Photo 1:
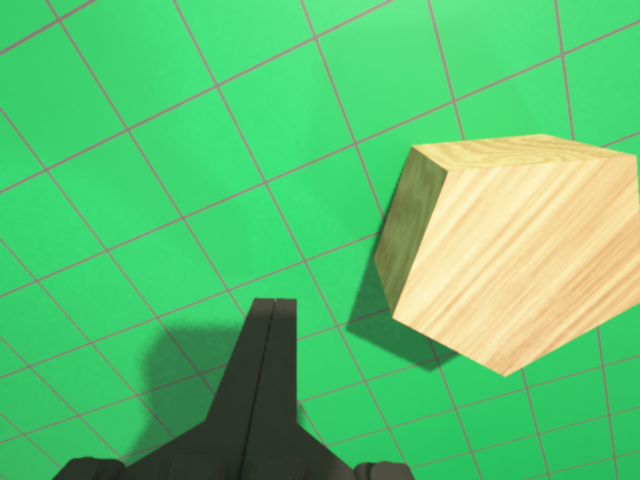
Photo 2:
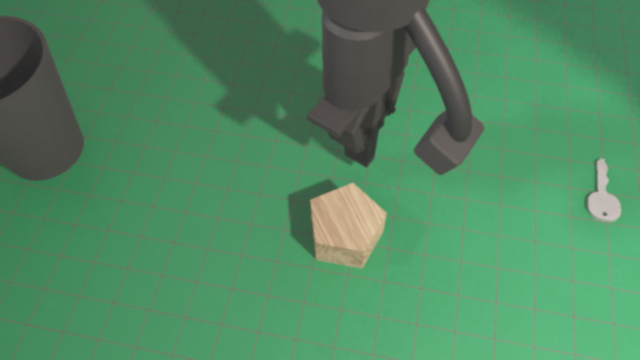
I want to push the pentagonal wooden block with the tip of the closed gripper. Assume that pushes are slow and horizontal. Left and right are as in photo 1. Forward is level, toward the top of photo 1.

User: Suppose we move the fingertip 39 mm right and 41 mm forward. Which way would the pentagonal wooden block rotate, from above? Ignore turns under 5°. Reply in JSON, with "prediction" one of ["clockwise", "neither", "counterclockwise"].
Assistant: {"prediction": "clockwise"}

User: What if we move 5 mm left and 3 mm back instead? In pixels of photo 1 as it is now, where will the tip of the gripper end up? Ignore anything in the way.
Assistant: (258, 342)
